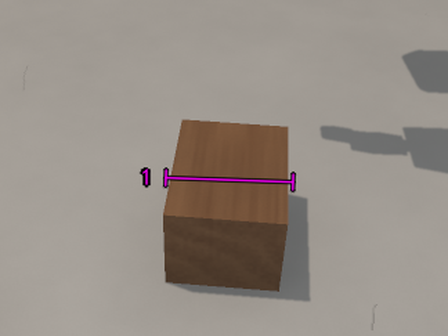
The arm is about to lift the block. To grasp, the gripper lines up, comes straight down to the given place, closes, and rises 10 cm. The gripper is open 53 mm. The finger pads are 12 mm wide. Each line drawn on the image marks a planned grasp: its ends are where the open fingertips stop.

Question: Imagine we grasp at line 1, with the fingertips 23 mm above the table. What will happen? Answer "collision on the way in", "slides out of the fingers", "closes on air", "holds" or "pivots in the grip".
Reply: holds
